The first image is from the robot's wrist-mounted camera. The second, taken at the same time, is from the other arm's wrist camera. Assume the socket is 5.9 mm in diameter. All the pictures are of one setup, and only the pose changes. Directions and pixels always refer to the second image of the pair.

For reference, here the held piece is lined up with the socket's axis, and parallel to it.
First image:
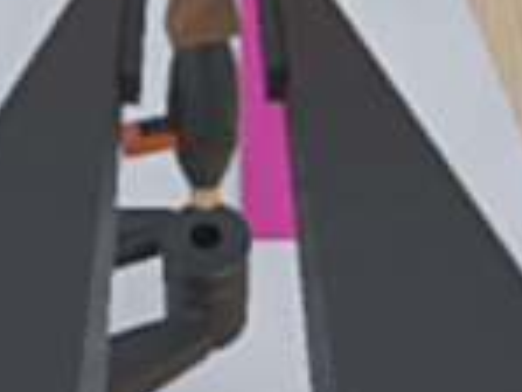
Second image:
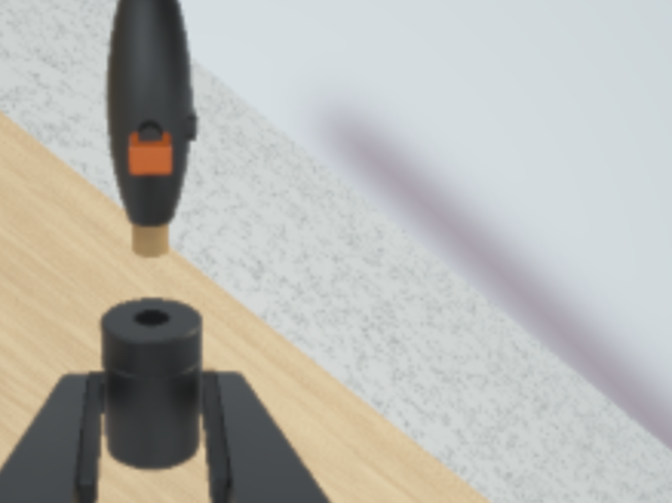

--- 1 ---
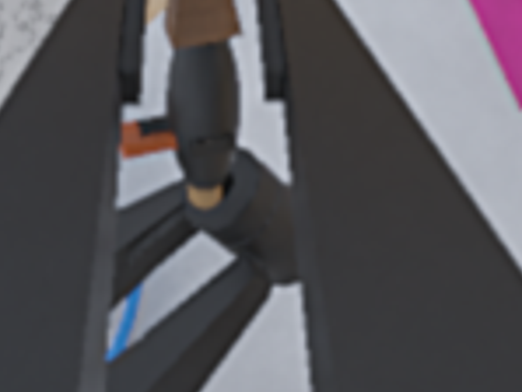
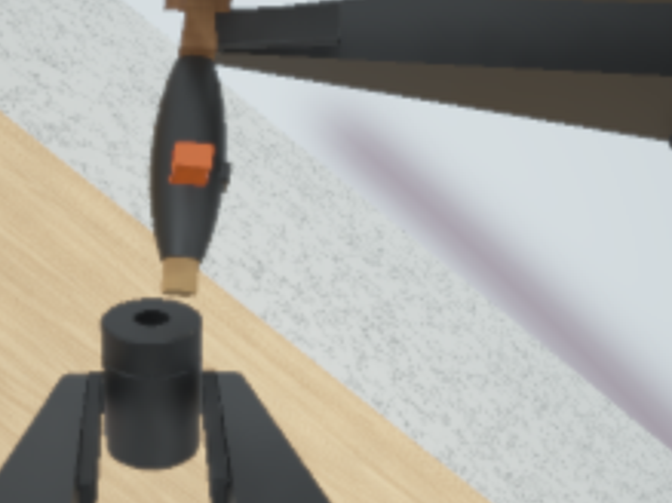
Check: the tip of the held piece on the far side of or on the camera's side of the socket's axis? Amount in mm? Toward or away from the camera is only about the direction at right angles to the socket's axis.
Camera's side, 1.1 mm
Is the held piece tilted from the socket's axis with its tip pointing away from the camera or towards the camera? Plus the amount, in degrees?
Towards, 35°
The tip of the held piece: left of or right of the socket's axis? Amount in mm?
Right, 4.2 mm
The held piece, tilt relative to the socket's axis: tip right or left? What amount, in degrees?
Left, 4°

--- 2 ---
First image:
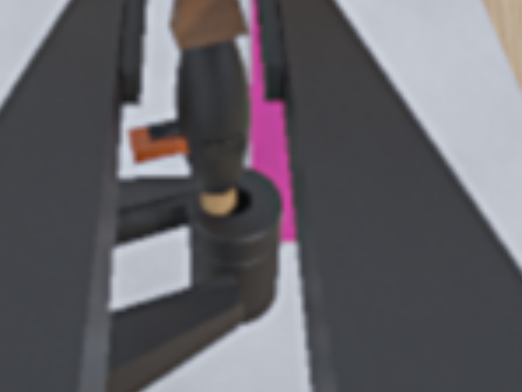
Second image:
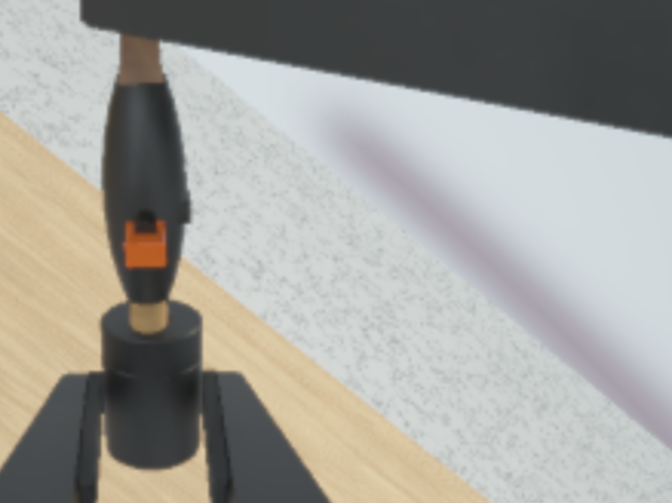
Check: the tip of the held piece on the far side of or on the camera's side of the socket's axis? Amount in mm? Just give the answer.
Camera's side, 2.9 mm
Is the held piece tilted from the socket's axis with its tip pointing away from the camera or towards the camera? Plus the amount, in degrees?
Away, 2°
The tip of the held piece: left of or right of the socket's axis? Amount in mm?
Left, 0.5 mm
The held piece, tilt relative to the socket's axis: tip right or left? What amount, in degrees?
Right, 1°
